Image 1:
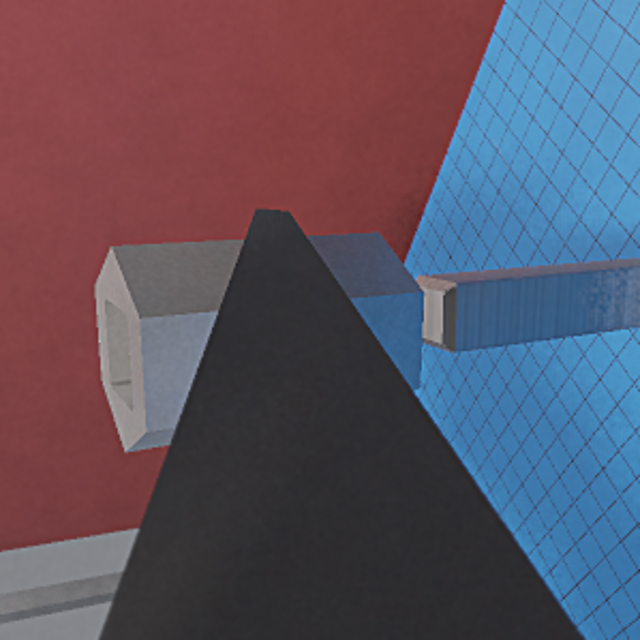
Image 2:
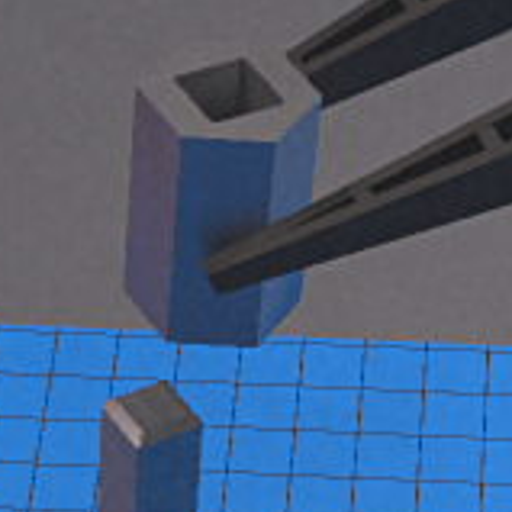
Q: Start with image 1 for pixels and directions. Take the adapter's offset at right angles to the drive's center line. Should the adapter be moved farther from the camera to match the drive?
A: Yes
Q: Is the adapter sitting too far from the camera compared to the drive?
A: No
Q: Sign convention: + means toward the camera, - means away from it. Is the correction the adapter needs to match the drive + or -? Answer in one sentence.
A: The correction is -.
